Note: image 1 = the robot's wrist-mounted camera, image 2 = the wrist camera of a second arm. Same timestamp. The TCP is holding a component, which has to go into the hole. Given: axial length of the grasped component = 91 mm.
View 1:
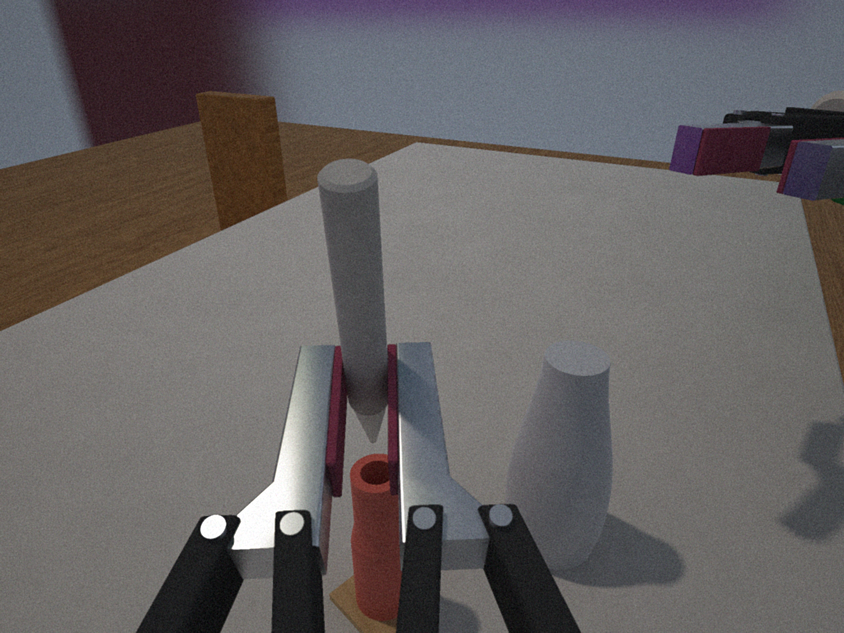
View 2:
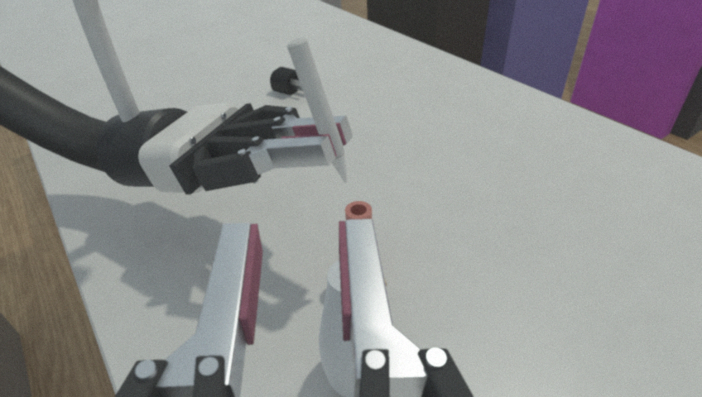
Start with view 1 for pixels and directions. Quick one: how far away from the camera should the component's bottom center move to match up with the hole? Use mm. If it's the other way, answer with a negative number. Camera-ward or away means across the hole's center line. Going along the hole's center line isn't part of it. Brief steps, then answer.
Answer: View 1: bottom at (373, 440), hole at (377, 472)
View 2: bottom at (345, 181), hole at (358, 209)
Let g be the gap along the axis, d the offset away from view 1's camera, and s the offset to the right in view 1
s ≈ -0.6 mm
In view 1 it looks 9.3 mm out along the axis: 0.72 g + 0.7 d = 9.3
In view 2 it looks 17.9 mm out along the axis: 0.75 g - 0.24 d - 0.62 s = 17.9
Solving: g = 20.8 mm, d = -8.1 mm
Final answer: 8.1

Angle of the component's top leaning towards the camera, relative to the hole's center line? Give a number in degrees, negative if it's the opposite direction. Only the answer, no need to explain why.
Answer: 16

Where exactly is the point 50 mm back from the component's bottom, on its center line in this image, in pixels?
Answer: (361, 323)

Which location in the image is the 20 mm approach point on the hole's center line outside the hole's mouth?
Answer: (374, 425)

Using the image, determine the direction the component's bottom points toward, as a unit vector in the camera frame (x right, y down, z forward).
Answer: [-0.01, 0.71, 0.71]

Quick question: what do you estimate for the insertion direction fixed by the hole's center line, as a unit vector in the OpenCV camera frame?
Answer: [0.00, 0.87, 0.49]

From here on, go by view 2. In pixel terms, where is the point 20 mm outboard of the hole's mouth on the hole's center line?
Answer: (357, 185)

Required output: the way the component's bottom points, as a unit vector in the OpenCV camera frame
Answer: [0.29, 0.80, 0.52]

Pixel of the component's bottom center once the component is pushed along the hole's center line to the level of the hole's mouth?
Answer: (347, 206)

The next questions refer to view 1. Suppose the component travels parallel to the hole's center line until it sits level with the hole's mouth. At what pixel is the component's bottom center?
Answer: (376, 490)

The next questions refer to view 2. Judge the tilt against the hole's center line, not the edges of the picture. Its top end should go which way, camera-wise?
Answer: Toward the camera.

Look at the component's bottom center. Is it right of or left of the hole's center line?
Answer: Left
